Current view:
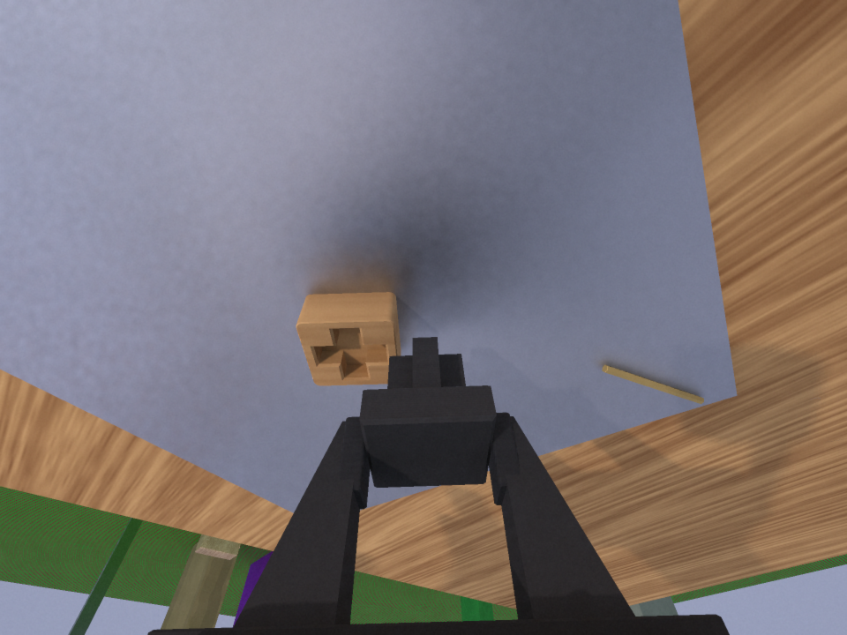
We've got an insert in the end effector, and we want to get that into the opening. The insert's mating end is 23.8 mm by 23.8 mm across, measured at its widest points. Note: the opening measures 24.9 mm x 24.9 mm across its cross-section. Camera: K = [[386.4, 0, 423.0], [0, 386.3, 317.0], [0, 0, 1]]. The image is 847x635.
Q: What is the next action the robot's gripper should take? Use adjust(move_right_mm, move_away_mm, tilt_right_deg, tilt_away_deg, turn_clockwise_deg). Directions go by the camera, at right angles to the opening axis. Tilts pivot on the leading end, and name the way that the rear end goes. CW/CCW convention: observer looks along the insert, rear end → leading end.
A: adjust(-25.6, 5.2, 0, 1, 0)
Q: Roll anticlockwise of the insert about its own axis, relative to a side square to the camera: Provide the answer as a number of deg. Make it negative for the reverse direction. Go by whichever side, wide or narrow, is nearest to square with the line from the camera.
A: 0
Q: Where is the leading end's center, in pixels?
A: [425, 363]
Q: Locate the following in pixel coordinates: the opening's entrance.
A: [351, 356]
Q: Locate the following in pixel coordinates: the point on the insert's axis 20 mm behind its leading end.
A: [427, 412]
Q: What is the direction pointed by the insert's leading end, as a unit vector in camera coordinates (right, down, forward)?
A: [-0.02, -0.64, 0.77]
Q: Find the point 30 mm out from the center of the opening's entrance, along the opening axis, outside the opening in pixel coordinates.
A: [338, 430]
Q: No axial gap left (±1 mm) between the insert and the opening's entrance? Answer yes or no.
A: No
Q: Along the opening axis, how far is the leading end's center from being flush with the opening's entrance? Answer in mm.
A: 5.8 mm
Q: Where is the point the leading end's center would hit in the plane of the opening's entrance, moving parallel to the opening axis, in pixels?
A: [425, 350]
